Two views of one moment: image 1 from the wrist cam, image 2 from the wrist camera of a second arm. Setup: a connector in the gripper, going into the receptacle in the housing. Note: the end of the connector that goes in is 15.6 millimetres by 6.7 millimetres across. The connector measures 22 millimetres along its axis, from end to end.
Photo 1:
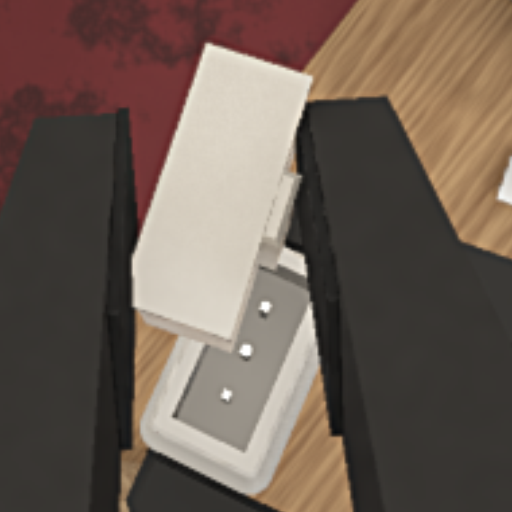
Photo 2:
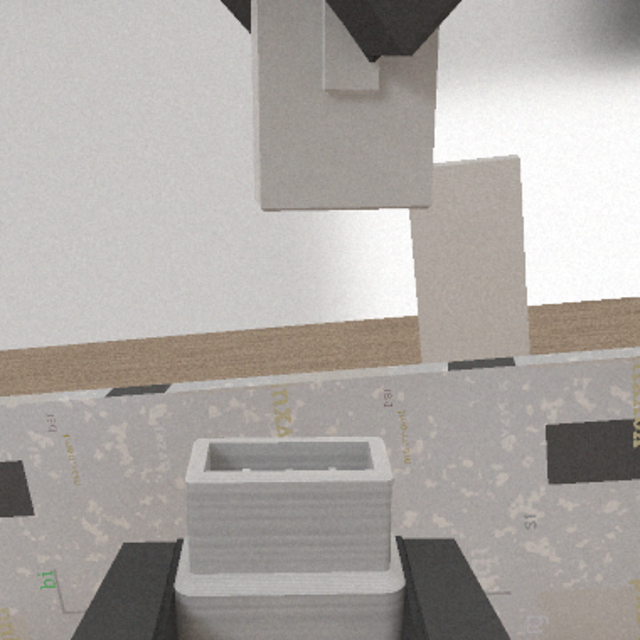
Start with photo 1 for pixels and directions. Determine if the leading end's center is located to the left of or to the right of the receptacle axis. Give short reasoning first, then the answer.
Leading end at x=221, y=237, receptacle at x=246, y=348
Gap along the axis ≈ 23.5 mm
Pushed straight in, it lands at x=224, y=275
Its miss has a component of 21.3 px to the left
Scale that way ≈ 11.14 px/mm
Offset = 21.3 / 11.14 = 1.9 mm
Answer: left
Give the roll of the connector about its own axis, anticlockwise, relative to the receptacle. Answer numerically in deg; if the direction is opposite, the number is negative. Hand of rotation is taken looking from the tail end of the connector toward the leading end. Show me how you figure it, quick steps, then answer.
Across its leading end, its midline runs from x=180, y=224 to x=263, y=251
Matched to the receptacle, that would run from x=182, y=219 to x=261, y=256
So it's rolled about 7° anticlockwise
Answer: +7
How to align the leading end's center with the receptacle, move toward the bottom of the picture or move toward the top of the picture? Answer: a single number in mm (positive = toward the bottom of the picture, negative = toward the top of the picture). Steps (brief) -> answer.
Leading end at x=221, y=237, receptacle at x=246, y=348
Gap along the axis ≈ 23.5 mm
Pushed straight in, it lands at x=224, y=275
Its miss has a component of 73.5 px toward the top of the picture
Scale that way ≈ 11.49 px/mm
Offset = 73.5 / 11.49 = 6.4 mm
Answer: +6.4
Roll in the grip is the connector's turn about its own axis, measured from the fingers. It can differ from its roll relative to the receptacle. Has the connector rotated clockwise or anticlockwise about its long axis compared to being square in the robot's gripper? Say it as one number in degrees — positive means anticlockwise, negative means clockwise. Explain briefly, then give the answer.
Across its leading end, its midline runs from x=180, y=224 to x=263, y=251
Square in the fingers, that would run from x=177, y=240 to x=265, y=235
So it's rolled about 22° clockwise
Answer: -22
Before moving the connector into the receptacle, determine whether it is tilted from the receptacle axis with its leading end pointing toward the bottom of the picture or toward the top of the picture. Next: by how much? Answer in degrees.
0 deg
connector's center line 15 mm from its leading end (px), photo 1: x=219, y=205
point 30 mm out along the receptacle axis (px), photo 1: x=247, y=316
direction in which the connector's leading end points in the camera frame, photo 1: [0.01, 0.35, 0.94]
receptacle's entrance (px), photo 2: x=289, y=455
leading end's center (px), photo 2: x=341, y=205
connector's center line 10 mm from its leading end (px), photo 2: x=342, y=92
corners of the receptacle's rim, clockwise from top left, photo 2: x=209, y=442, x=368, y=441, x=374, y=469, x=203, y=471
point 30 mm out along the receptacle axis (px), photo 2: x=286, y=137
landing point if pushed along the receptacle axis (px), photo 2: x=338, y=438
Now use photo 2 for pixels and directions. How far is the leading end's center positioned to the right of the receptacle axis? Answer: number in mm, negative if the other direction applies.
+4.9
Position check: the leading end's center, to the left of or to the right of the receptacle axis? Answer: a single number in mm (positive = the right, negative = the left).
+4.9
